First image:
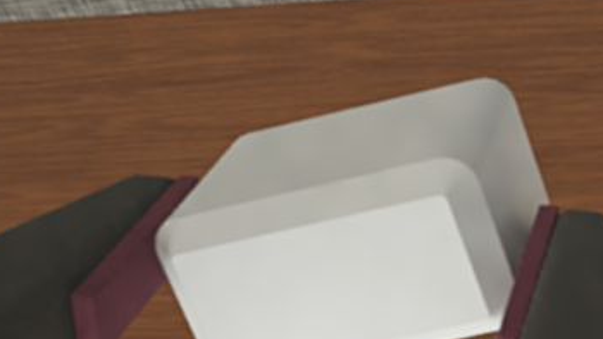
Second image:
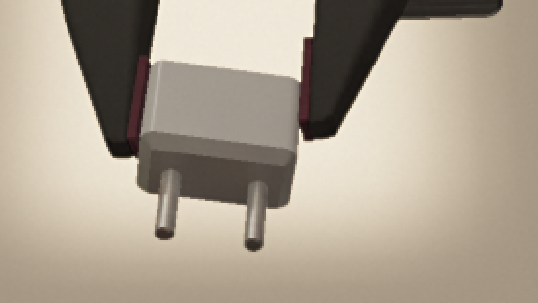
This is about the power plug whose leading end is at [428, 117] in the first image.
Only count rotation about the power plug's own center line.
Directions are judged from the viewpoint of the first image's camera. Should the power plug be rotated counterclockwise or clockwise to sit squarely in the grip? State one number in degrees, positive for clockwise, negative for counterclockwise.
18.8
